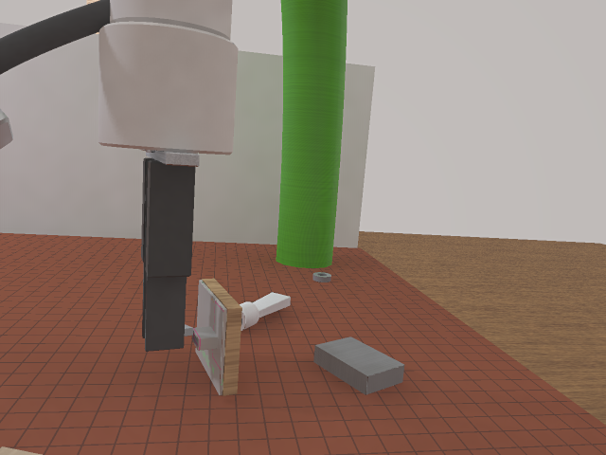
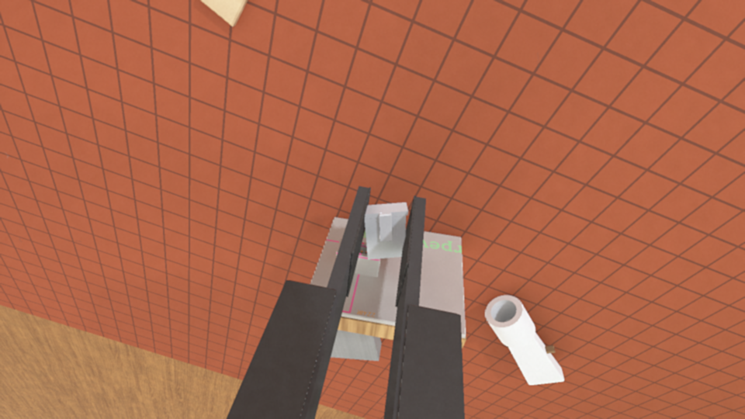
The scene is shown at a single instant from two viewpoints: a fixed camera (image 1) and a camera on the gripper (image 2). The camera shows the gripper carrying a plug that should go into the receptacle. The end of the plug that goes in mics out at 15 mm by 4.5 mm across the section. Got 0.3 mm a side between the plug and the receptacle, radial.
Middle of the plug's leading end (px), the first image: [189, 329]
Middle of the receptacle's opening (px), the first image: [194, 339]
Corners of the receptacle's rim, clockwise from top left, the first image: [192, 330], [197, 340], [197, 348], [191, 338]
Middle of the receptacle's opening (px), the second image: [359, 248]
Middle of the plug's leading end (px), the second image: [386, 254]
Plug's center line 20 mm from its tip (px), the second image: [384, 217]
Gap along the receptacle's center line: 1.0 mm
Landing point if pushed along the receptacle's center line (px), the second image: [385, 256]
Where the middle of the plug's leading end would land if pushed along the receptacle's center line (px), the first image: [191, 329]

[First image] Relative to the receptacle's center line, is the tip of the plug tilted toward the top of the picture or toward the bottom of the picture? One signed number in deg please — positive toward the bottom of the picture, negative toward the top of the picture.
-2

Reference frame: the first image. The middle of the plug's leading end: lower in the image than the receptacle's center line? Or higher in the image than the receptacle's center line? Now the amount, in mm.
Higher, 6.1 mm

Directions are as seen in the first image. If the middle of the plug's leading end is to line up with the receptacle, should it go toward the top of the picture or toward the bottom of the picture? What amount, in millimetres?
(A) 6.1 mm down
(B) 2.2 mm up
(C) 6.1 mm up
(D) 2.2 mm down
A

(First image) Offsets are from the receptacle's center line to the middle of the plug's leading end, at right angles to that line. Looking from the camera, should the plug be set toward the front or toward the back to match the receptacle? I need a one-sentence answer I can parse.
It should be set toward the front.

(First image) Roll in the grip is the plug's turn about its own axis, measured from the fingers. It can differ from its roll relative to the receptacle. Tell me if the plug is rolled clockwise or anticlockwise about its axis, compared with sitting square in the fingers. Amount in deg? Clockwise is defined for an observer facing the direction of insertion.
Anticlockwise, 13°

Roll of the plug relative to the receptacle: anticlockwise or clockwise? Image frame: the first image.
Anticlockwise

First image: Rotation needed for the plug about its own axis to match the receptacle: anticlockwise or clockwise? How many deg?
Clockwise, 13°

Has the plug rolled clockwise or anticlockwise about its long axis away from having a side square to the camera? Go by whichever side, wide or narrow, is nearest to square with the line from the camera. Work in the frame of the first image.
Clockwise

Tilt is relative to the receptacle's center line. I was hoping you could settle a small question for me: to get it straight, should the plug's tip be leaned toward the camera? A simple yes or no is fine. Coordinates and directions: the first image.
Yes

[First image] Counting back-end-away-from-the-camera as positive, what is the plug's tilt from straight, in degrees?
-6 degrees
